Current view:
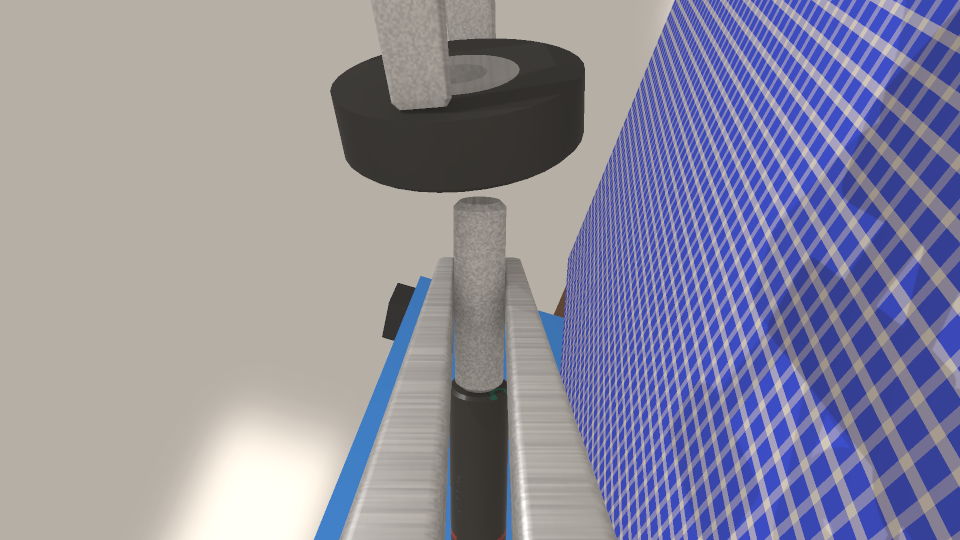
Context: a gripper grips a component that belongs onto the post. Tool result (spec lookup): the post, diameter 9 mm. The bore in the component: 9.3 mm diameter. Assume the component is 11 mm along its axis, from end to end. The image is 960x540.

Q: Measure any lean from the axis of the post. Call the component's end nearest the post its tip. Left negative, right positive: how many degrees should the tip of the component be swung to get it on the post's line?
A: -4.9°
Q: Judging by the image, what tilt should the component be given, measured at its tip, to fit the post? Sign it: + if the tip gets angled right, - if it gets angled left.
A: -4.9°
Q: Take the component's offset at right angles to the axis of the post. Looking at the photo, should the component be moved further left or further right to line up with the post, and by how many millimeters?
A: Further right, 2.7 mm
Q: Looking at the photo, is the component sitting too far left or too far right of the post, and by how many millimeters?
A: Too far left, 2.7 mm
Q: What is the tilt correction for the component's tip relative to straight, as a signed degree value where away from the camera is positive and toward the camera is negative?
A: -17.4°
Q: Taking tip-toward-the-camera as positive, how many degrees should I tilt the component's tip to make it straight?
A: 17.4 degrees
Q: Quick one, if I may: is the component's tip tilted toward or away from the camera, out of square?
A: Away
